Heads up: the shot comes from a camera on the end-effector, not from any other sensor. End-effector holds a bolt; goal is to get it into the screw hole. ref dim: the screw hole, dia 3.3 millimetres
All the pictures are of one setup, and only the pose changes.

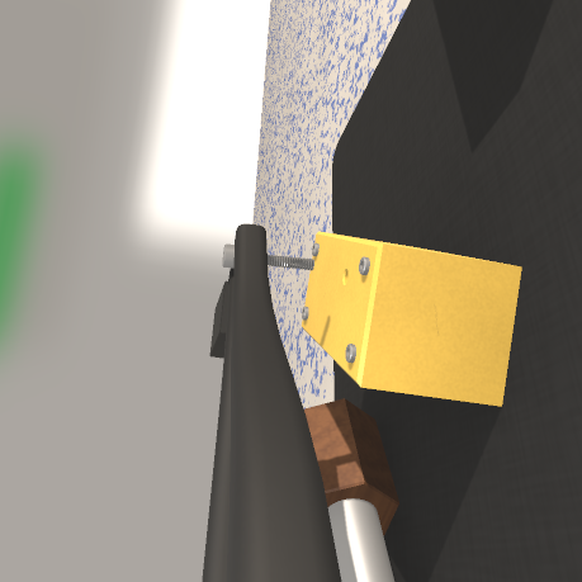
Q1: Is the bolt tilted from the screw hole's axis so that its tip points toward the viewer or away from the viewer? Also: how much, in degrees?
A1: Toward, 2.4°
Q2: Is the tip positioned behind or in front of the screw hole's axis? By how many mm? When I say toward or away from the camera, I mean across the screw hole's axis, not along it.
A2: Behind, 2.3 mm
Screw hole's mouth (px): (345, 277)
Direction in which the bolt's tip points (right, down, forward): [0.99, 0.11, 0.07]

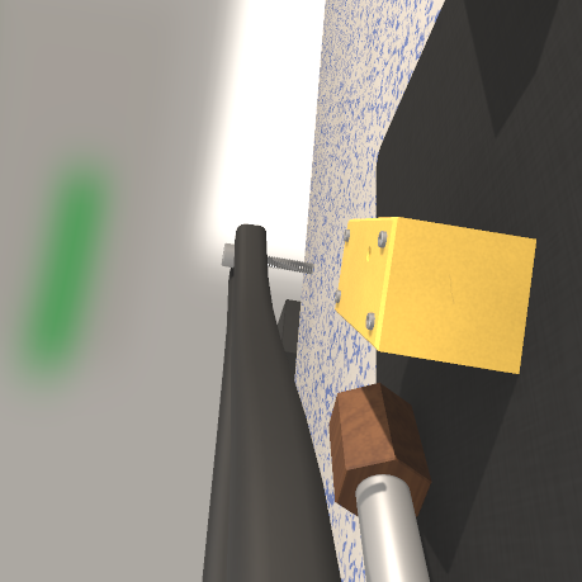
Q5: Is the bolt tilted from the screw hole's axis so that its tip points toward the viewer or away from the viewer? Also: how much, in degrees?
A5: Away, 2.7°
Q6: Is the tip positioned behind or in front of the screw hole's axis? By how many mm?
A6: In front, 6.7 mm
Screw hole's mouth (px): (368, 254)
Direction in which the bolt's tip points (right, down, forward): [0.99, 0.16, 0.04]
